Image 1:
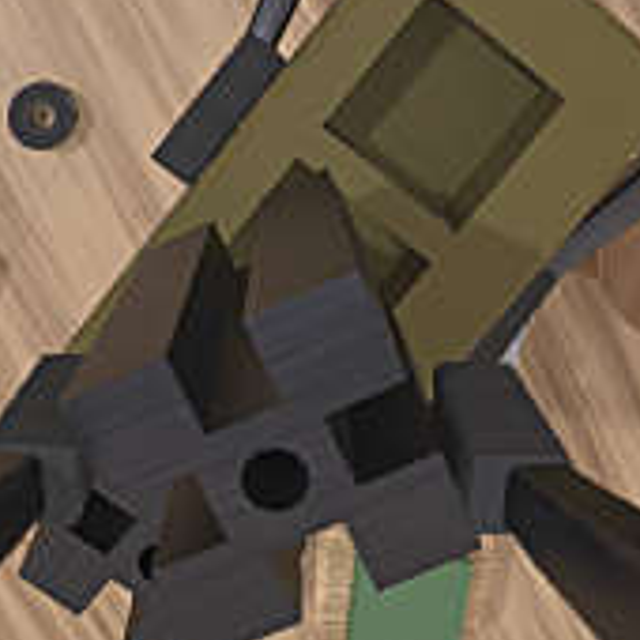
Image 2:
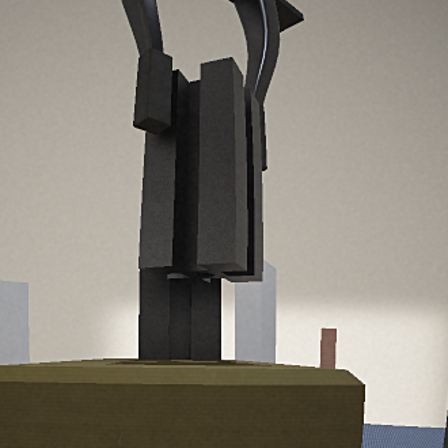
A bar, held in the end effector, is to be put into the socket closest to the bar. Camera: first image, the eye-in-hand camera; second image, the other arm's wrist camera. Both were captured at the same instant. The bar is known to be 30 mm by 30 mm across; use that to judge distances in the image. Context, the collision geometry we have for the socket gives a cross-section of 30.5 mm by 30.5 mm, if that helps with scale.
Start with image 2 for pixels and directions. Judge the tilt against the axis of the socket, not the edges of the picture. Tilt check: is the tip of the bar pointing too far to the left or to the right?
left
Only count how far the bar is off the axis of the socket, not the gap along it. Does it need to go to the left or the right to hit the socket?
left
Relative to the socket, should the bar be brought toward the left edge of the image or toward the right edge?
It should be brought toward the left edge.
